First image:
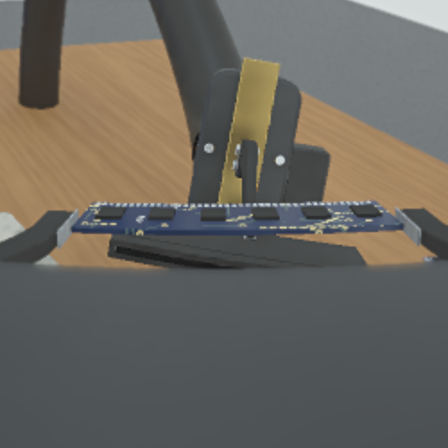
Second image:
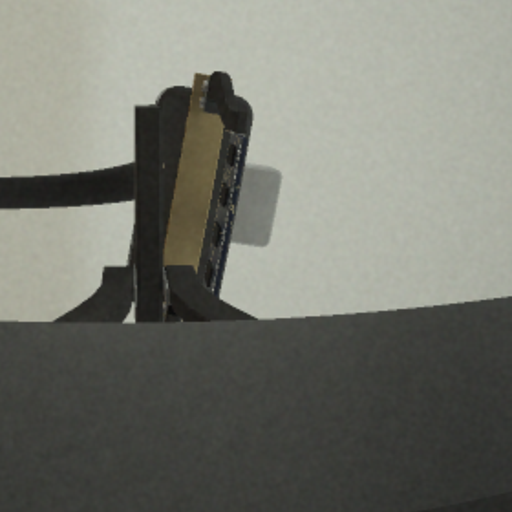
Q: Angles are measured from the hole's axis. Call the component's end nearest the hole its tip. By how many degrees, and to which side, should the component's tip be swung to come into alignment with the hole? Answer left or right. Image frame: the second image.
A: 2 degrees, right

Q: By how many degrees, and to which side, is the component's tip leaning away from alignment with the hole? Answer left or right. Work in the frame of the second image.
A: 2 degrees, left

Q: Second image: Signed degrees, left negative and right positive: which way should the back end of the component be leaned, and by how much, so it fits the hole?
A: -2°

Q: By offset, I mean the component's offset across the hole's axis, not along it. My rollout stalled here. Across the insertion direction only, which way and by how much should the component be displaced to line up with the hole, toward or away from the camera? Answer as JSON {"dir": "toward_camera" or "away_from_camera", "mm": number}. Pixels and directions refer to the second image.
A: {"dir": "toward_camera", "mm": 15}

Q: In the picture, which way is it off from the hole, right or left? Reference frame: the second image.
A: right

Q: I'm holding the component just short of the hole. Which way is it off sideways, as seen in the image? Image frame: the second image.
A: Right.
